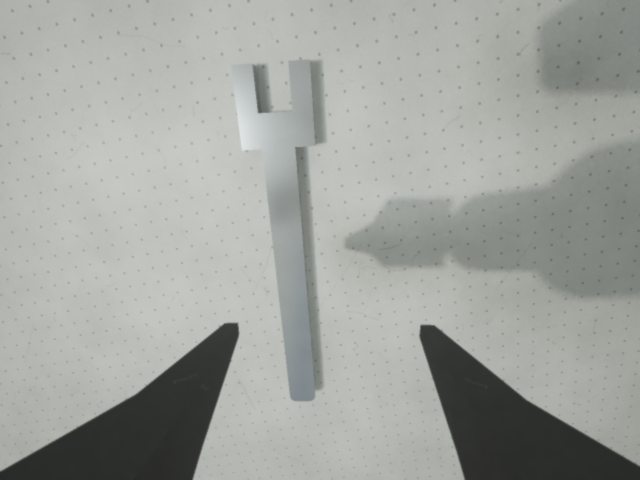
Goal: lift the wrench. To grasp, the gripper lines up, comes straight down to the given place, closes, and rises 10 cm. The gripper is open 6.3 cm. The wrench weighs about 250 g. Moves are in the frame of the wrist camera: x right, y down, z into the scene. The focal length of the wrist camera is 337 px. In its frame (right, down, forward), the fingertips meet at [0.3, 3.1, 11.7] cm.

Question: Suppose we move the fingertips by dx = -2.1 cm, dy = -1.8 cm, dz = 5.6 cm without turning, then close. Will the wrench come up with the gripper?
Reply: No

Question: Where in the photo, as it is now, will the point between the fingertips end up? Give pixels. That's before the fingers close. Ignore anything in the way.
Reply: [285, 265]
